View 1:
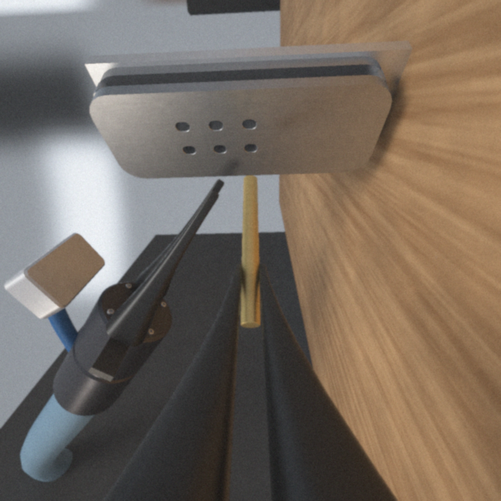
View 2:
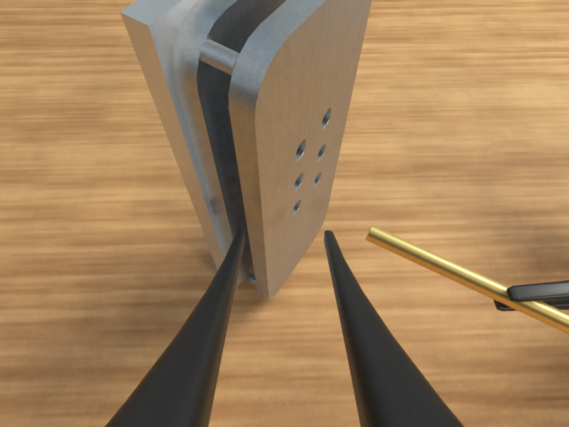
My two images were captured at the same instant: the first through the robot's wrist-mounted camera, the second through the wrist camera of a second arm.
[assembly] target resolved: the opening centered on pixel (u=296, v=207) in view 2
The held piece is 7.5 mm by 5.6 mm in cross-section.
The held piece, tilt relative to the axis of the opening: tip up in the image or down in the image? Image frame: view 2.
down
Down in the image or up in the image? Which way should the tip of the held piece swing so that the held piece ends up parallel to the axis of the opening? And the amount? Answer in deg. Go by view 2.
up, 4°
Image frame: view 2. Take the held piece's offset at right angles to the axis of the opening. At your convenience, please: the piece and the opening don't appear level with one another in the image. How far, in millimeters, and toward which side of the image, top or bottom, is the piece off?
Toward the top, 5.4 mm
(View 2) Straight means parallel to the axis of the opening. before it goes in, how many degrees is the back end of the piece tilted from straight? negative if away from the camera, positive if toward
-3°
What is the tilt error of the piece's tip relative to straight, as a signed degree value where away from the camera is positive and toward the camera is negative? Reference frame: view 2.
-3°
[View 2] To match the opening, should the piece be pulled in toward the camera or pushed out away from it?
Pulled in
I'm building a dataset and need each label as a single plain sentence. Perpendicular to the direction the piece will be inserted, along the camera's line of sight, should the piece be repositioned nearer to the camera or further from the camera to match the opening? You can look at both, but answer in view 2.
It should be repositioned nearer to the camera.
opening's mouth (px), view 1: (250, 148)
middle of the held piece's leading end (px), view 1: (250, 179)
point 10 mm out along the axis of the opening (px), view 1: (250, 160)
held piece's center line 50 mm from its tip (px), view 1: (250, 258)
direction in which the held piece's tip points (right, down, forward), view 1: [0.00, -0.83, 0.56]
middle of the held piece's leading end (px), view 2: (368, 232)
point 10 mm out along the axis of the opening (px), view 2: (317, 219)
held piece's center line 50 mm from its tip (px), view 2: (494, 290)
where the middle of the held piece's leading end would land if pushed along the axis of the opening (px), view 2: (304, 197)
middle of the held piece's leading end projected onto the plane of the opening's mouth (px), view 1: (250, 139)
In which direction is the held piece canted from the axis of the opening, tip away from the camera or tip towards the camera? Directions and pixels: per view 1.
away
